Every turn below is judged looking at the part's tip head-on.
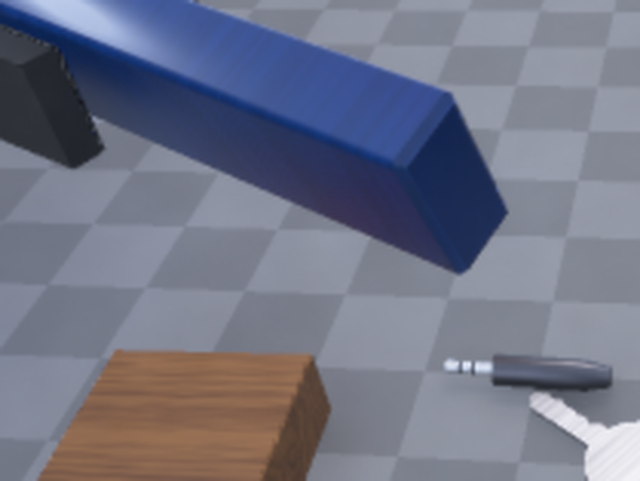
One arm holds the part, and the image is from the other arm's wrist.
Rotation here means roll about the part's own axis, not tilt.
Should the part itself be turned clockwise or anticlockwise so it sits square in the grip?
clockwise
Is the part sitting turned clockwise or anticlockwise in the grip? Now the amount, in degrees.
anticlockwise, 19°
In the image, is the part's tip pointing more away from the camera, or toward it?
toward
